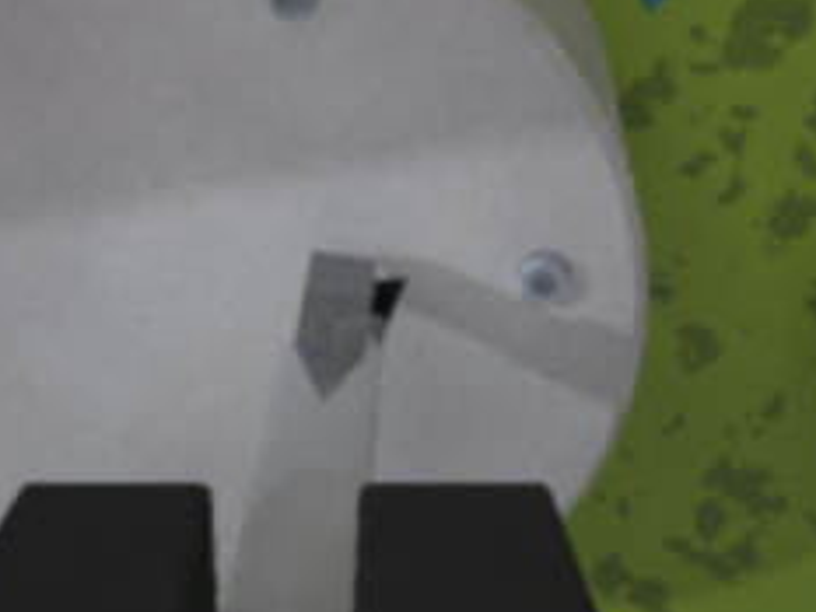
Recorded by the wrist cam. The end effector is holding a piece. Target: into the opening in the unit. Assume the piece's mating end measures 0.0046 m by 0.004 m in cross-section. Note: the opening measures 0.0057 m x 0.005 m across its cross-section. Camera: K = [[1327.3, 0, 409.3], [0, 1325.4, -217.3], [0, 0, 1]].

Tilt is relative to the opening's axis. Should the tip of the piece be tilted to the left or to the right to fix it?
The tip should be tilted to the right.
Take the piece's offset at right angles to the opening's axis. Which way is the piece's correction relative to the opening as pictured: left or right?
Right
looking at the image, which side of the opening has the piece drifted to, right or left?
left
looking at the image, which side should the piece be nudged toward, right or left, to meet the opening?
right
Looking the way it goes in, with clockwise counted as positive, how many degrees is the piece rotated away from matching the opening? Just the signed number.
+17
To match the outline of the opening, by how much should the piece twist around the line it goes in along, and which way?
Anticlockwise, 17°.
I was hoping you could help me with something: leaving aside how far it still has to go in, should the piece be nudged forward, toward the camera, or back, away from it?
back
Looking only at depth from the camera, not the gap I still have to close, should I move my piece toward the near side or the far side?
Toward the far side.
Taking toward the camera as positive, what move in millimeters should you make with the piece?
-4.2 mm
